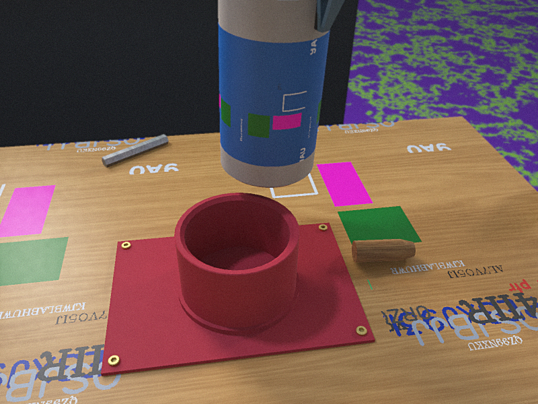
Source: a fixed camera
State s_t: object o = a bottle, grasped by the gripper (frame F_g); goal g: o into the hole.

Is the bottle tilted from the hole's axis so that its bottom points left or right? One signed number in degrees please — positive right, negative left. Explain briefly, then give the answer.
Bottom at [266, 162]
50 mm back along its center line: [271, 76]
If it were straight, that would be at [268, 76]
The difference has a component of 3.1 px right
At about 2.06 px/mm, that's 3.1 / 2.06 = 1.5 mm
Its rear end leans asin(1.5 / 50) = 2° that way, so its bottom points left
Final answer: -2
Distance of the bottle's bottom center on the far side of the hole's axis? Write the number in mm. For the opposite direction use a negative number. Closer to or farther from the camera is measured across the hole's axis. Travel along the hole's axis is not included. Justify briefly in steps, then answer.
Bottom at [266, 162], hole at [237, 229]
Gap along the axis ≈ 12.6 mm
Pushed straight in, it lands at [266, 181]
Its miss has a component of 47.4 px away from the camera
Scale that way ≈ 1.16 px/mm
Offset = 47.4 / 1.16 = 40.9 mm
Final answer: 40.9
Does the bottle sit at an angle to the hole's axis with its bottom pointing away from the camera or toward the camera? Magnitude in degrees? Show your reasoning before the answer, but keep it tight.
If it were straight, the bottle would be seen about 57° from end-on
It's seen about 57° from end-on
Its rear end leans 57 - 57 = 0°
Final answer: 0°
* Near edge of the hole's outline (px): [236, 267]
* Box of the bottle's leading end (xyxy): [224, 140, 309, 187]
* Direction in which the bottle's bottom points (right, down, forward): [-0.05, 0.79, 0.61]
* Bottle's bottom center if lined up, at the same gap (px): [236, 209]
